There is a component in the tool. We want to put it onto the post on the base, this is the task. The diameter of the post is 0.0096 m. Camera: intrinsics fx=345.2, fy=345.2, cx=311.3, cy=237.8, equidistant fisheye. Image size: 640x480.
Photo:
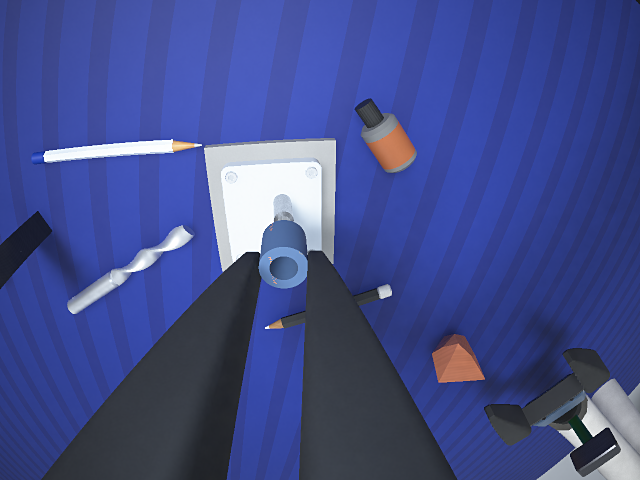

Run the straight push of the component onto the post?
No. Tilt the component's tail end 3° right, pivoting on its leading end. Shift the component 0.0005 m right and 0.0035 m to the far side. Then push it straight on.
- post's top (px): (283,222)
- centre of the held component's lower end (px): (284,239)
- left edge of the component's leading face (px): (262,240)
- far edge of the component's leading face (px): (285,257)
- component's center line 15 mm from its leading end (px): (283,259)
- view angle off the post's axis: 27°
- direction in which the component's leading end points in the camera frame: [-0.06, -0.49, 0.87]
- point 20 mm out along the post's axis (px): (285,243)
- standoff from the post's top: 0.0224 m
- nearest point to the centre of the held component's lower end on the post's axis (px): (286,246)
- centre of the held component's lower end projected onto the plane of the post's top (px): (282,215)
